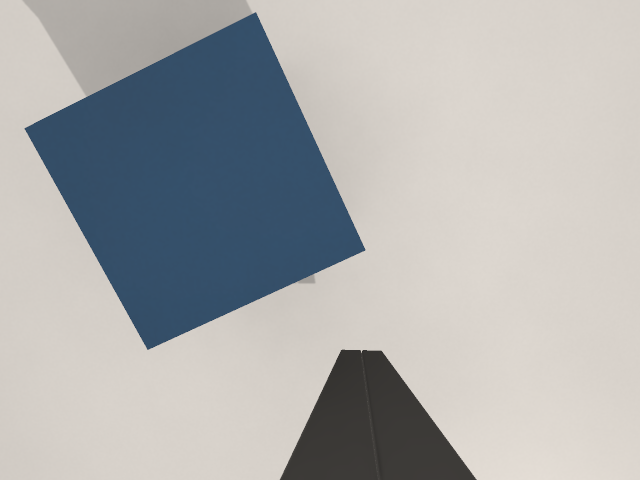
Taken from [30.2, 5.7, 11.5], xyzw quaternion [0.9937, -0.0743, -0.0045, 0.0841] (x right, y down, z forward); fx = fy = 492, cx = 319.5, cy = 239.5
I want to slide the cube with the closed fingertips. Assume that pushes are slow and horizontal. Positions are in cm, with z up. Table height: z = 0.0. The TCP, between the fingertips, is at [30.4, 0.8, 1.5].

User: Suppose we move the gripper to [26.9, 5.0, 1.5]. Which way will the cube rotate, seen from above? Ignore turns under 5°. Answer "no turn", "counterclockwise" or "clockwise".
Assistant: clockwise

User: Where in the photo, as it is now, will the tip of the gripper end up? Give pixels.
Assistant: [160, 211]

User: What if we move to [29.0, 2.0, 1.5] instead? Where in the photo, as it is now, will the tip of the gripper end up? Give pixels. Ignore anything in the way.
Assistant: [287, 336]

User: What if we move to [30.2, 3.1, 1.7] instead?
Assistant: [336, 279]
